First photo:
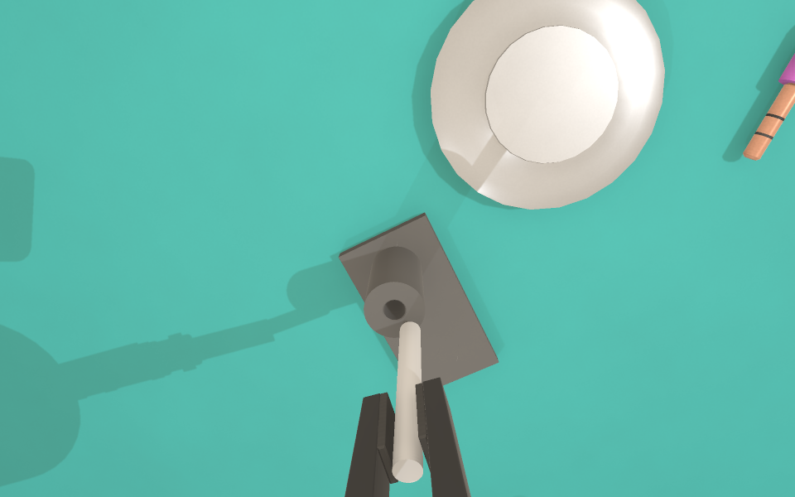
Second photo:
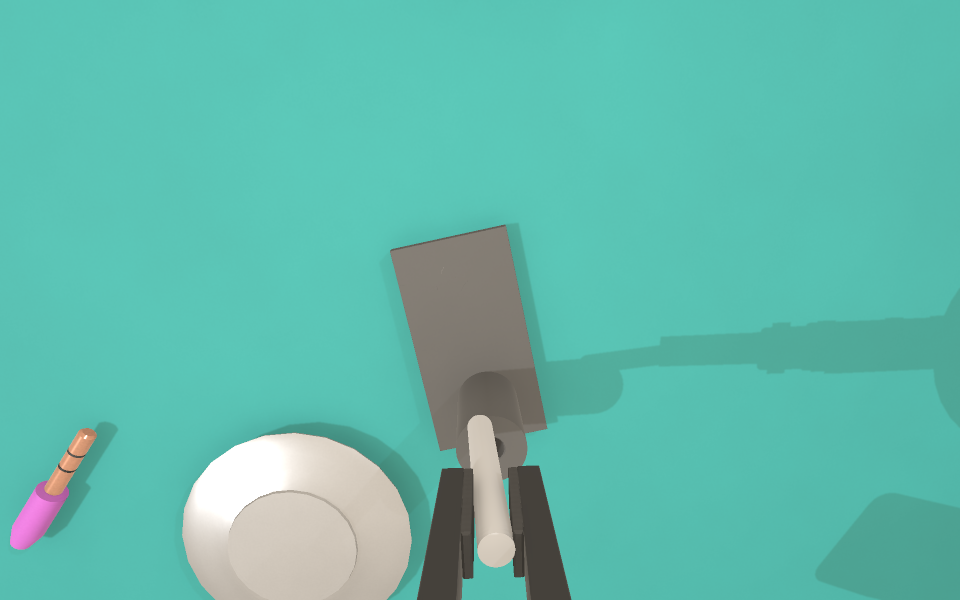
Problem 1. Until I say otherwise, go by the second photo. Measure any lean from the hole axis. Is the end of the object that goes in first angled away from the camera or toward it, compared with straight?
away

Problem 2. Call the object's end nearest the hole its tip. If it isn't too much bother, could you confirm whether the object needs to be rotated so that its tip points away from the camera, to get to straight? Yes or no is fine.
No

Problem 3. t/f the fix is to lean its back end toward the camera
false

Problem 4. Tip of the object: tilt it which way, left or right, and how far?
2° to the right

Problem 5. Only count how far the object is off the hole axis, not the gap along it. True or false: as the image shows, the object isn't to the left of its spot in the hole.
False

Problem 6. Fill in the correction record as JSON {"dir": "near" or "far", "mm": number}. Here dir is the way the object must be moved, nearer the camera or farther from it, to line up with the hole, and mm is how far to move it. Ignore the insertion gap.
{"dir": "far", "mm": 8.7}

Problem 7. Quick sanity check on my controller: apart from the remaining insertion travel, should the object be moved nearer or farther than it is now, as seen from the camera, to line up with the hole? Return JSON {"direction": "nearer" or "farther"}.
{"direction": "farther"}
